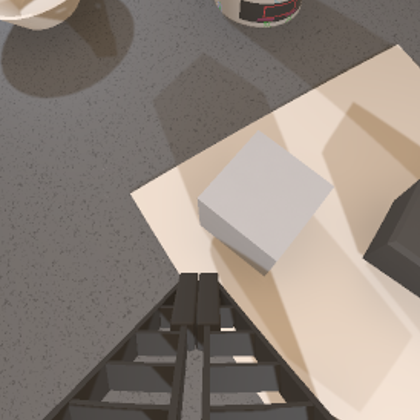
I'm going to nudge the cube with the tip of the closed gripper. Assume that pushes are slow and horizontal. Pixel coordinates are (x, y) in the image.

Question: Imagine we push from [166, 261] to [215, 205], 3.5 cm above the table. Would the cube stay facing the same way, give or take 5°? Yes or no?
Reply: No
